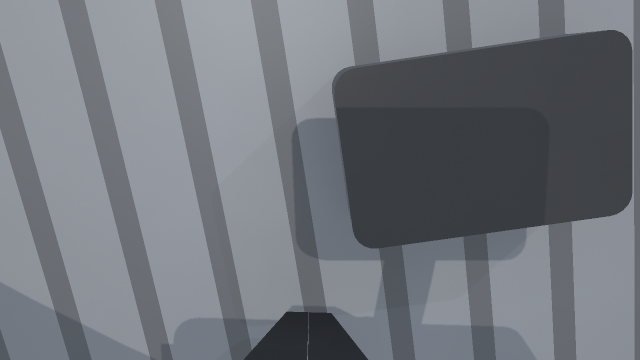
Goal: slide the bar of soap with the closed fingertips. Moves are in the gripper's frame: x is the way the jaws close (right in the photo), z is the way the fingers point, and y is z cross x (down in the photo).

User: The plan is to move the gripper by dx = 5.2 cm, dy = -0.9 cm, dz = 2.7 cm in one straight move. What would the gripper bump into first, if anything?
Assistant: The table

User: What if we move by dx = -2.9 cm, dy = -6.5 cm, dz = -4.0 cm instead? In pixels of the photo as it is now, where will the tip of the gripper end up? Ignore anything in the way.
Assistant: (186, 145)

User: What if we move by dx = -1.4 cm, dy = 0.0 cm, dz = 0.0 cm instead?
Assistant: (268, 317)
